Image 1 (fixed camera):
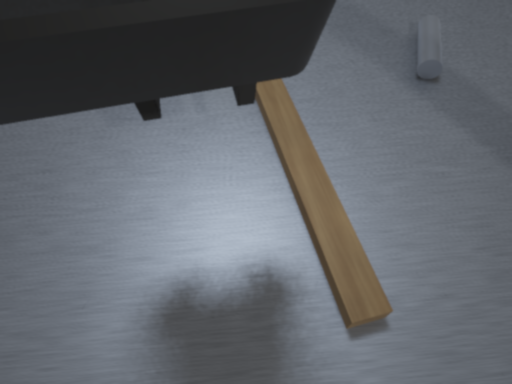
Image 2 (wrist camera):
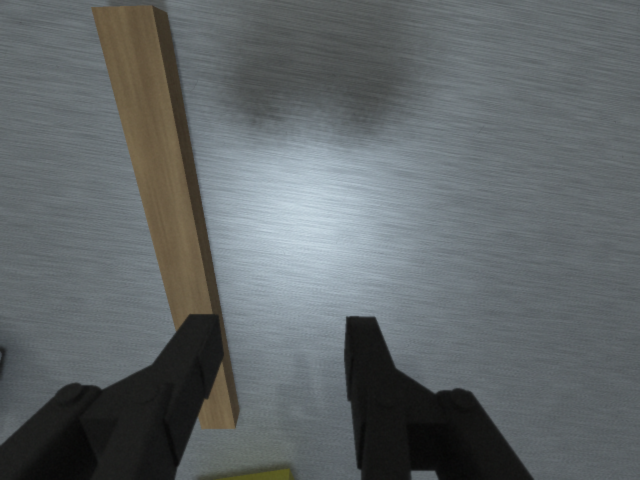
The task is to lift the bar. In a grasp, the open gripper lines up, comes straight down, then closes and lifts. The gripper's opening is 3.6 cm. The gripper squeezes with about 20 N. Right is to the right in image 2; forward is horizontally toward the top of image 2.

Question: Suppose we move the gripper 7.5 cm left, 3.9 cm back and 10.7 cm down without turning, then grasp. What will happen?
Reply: It's held firmly, and lifts cleanly.
